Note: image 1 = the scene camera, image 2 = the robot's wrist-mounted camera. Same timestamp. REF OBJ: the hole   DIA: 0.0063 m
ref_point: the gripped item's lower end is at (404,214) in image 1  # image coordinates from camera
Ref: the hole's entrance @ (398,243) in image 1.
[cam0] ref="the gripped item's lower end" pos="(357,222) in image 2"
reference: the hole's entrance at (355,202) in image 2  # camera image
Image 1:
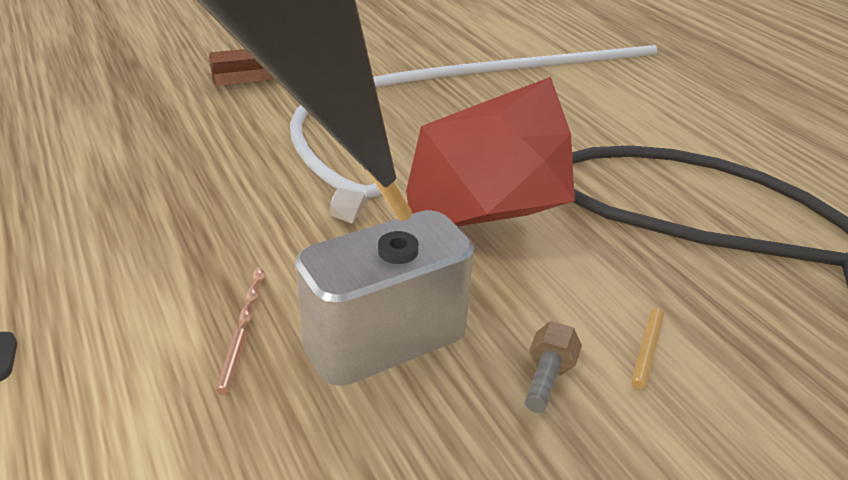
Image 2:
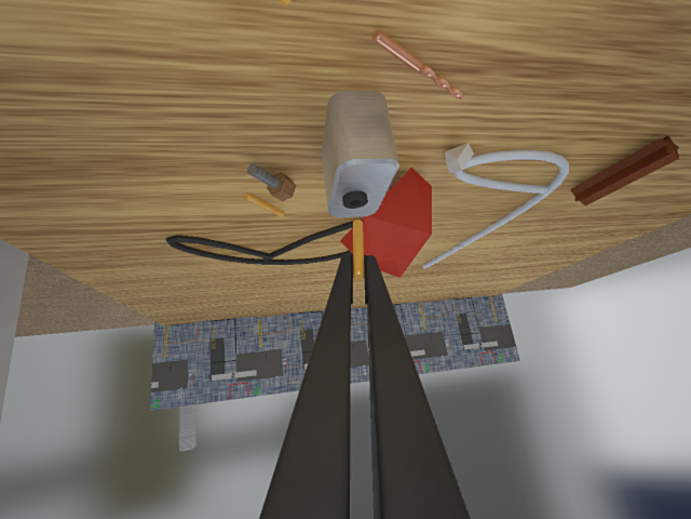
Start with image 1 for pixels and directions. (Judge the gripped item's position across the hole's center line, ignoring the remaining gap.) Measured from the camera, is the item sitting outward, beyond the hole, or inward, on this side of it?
Outward

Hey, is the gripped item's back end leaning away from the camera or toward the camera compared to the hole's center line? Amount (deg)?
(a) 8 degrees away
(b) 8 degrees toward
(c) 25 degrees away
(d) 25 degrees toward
d

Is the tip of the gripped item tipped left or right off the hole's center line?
Right

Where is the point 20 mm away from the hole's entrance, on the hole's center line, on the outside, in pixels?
(399,196)

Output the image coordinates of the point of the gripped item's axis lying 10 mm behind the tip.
(395,200)

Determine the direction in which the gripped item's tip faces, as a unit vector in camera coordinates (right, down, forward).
[0.27, 0.45, 0.85]

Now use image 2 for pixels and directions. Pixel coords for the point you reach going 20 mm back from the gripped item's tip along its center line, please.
(358,246)

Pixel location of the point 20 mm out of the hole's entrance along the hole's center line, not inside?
(360,235)

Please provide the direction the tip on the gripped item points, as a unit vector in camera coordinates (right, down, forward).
[0.01, -0.67, 0.74]

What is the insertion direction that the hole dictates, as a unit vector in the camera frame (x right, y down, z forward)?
[-0.12, -0.94, 0.32]

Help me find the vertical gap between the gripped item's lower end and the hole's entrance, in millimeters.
11.4 mm

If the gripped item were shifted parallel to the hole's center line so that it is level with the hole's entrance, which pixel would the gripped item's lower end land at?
(355,204)

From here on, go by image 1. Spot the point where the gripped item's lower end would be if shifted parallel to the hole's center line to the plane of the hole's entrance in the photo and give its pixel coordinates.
(403,241)

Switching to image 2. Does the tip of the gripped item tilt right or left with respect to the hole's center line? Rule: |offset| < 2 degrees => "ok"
Right

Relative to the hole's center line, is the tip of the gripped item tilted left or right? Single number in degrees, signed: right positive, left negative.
4
